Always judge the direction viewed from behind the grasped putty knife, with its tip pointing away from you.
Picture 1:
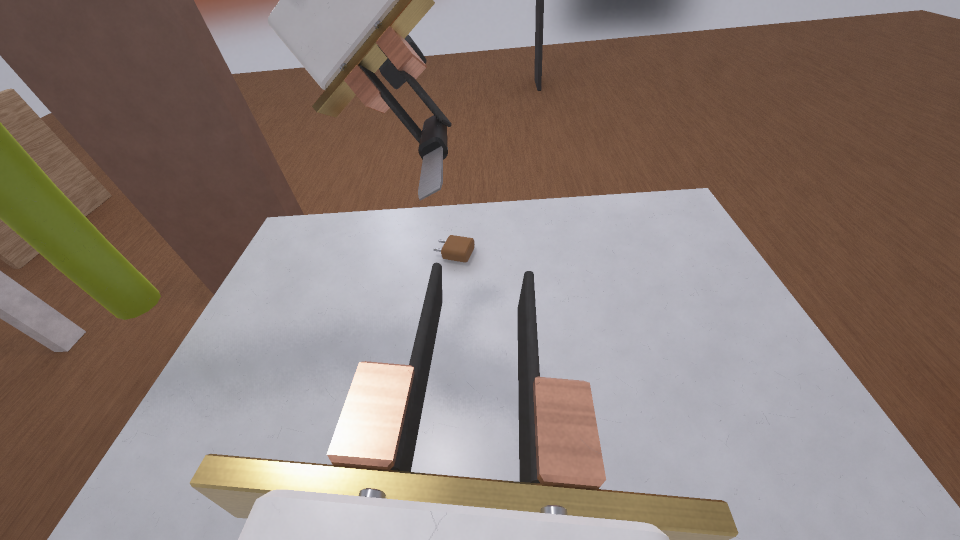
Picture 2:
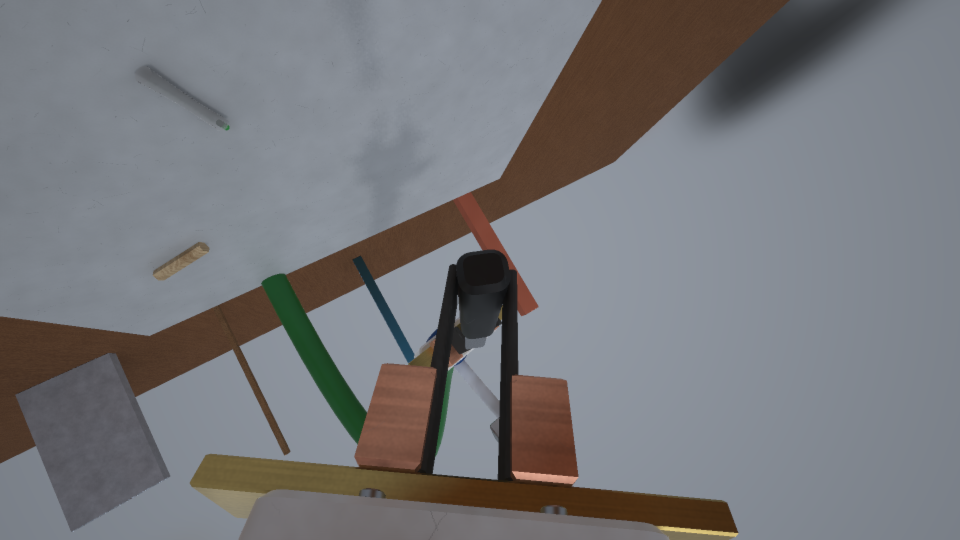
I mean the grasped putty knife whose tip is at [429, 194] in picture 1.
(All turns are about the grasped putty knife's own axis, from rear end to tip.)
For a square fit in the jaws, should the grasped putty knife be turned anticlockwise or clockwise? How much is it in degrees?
Clockwise, 14°

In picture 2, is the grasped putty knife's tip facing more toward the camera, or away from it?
Away
